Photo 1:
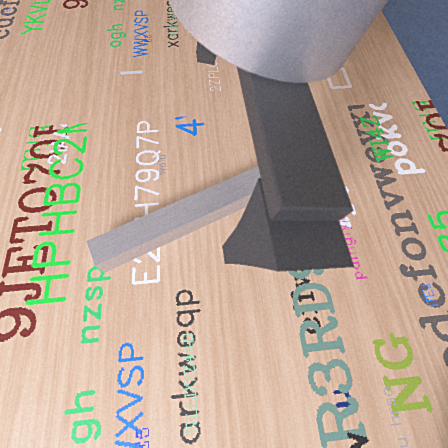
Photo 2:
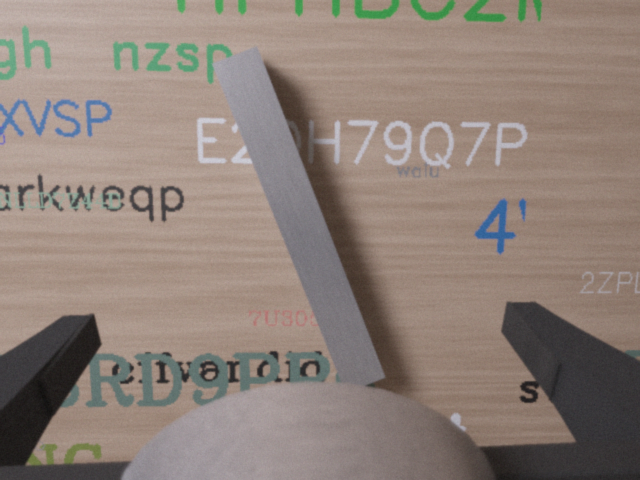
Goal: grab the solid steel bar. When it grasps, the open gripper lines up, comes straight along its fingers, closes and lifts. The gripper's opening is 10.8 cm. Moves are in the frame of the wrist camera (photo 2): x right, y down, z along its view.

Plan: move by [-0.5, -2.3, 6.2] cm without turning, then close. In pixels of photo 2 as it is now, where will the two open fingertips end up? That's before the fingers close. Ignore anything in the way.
[164, 240] and [429, 234]

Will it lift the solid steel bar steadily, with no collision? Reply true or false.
false

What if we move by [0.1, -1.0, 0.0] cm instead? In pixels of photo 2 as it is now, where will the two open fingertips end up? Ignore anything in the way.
[102, 292] and [507, 281]

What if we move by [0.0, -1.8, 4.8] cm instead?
[163, 252] and [450, 246]

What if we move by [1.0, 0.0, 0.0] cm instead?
[136, 328] and [540, 316]

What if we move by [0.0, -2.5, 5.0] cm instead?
[165, 234] and [448, 228]

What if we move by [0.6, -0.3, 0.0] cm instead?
[122, 319] and [525, 307]

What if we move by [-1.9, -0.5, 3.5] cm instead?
[94, 294] and [408, 286]

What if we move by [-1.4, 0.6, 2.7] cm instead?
[96, 331] and [427, 321]
